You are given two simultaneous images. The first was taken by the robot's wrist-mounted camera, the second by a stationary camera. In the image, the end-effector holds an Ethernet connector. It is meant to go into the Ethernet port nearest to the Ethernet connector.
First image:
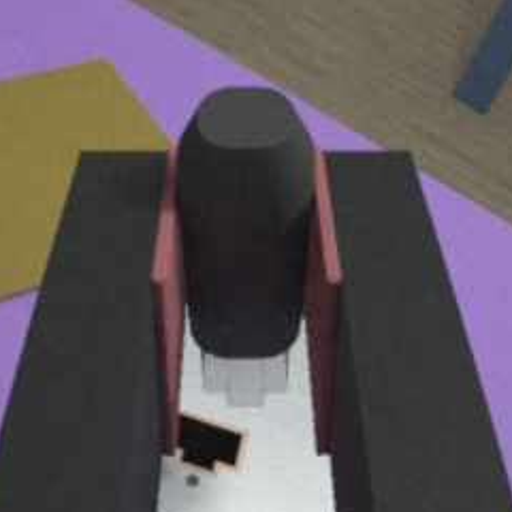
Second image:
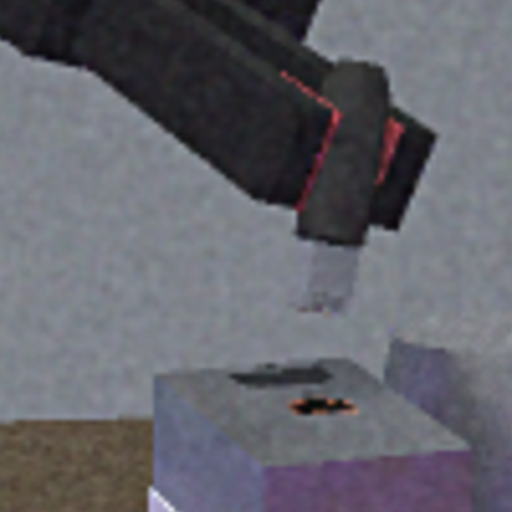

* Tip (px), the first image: [244, 374]
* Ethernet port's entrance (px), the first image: [203, 439]
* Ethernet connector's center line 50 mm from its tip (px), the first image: [245, 140]
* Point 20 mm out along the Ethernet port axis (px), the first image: [241, 361]
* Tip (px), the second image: [316, 311]
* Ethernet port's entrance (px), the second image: [322, 407]
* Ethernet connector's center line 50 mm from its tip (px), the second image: [358, 80]
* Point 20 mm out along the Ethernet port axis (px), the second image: [325, 318]
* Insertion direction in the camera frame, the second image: [0.04, 0.95, 0.31]
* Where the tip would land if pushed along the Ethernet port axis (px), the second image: [313, 403]
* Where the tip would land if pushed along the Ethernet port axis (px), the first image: [204, 454]
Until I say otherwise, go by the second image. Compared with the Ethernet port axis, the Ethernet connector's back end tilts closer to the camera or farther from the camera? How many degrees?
Farther, 19.4 degrees
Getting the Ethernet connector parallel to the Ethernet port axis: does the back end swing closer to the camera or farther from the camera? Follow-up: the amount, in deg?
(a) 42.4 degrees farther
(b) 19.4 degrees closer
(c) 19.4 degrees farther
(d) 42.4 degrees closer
b
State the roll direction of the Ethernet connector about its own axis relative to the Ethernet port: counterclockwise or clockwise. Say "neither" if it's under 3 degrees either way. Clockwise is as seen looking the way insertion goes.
Counterclockwise
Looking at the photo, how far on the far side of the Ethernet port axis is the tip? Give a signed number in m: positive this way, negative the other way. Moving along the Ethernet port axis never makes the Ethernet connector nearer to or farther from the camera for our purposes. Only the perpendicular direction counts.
+0.0023
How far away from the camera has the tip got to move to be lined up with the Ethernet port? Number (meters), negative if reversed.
-0.0023
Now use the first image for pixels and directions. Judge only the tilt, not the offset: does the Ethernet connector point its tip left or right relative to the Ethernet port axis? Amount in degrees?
Right, 12.1 degrees
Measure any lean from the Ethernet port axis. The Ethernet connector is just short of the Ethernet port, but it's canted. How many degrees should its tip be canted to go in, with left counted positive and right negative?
+12.1°
